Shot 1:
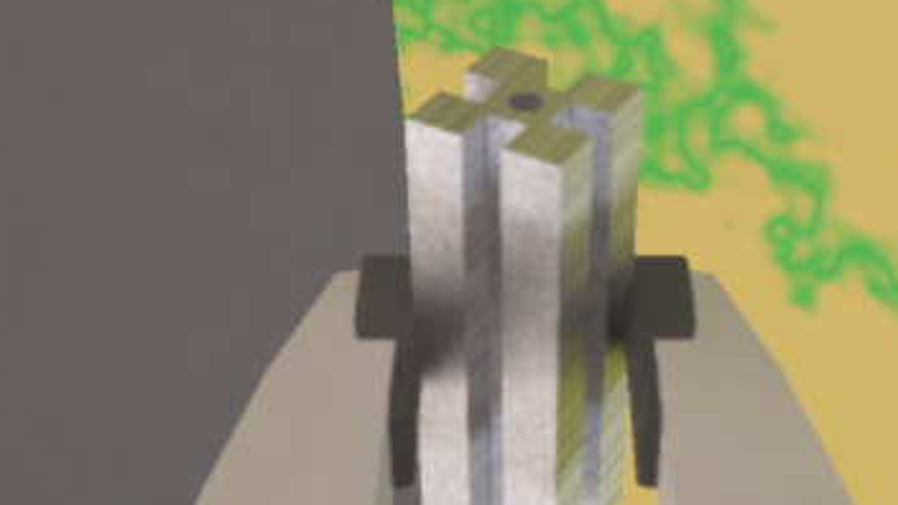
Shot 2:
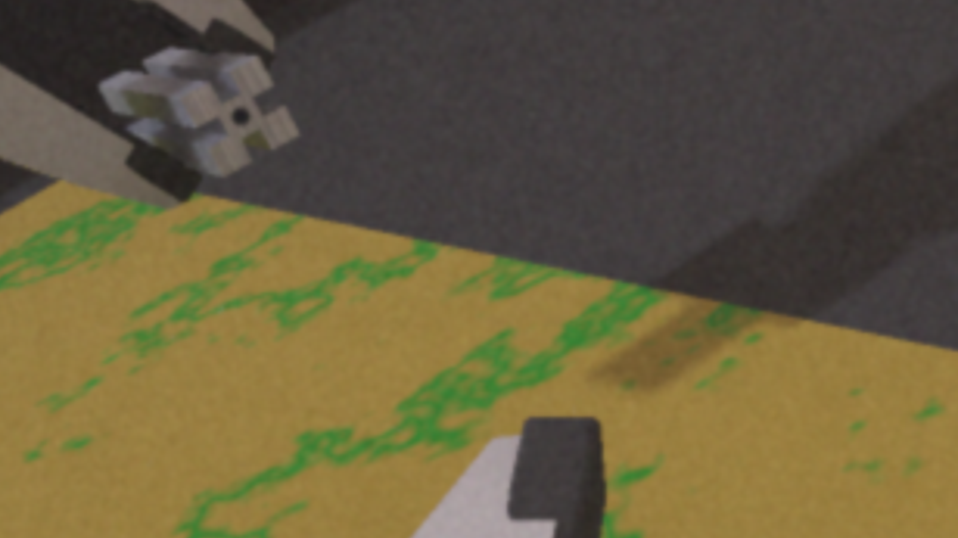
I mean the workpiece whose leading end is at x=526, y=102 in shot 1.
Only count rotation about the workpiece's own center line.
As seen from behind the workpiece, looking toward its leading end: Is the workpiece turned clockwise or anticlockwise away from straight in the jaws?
anticlockwise
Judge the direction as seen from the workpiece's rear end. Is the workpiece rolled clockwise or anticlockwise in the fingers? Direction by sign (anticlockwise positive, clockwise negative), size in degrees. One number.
30
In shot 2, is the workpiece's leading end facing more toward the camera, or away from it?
toward
